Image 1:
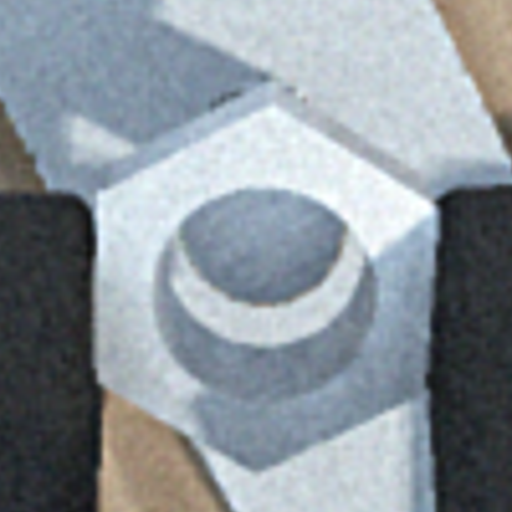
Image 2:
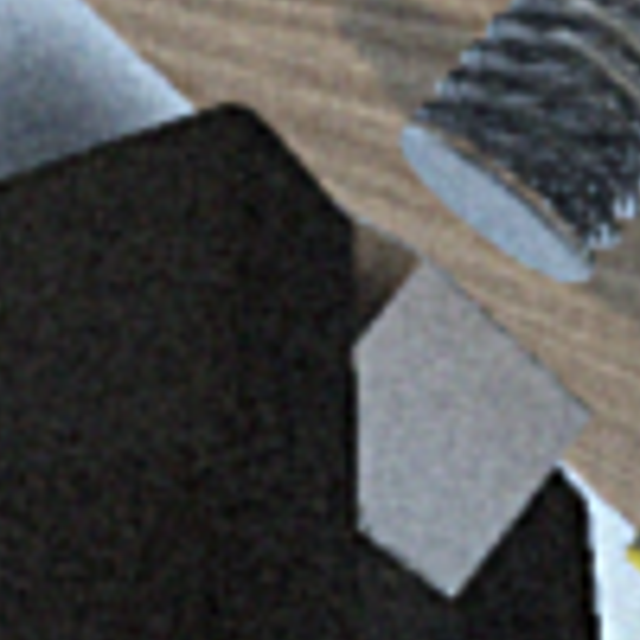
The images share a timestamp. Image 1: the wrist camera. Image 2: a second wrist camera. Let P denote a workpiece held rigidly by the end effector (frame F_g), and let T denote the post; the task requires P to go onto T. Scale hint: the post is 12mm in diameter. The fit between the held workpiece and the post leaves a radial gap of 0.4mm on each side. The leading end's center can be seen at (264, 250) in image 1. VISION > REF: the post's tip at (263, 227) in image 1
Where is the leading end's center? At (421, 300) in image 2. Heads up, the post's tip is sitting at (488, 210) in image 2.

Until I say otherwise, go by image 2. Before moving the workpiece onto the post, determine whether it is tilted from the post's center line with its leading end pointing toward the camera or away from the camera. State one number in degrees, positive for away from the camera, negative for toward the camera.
0
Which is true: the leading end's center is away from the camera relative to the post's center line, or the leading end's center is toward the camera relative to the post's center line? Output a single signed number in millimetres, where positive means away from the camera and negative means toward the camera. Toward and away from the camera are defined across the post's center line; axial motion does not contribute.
0
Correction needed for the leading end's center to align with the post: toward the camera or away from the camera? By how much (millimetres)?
0 mm
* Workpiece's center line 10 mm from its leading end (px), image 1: (263, 296)
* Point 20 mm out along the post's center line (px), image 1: (265, 315)
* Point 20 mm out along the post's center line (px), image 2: (227, 535)
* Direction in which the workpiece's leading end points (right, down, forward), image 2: [0.62, -0.77, 0.16]
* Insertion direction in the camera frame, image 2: [0.62, -0.77, 0.16]
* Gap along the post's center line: 6 mm
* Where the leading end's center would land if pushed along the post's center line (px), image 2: (491, 212)
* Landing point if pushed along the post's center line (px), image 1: (263, 230)
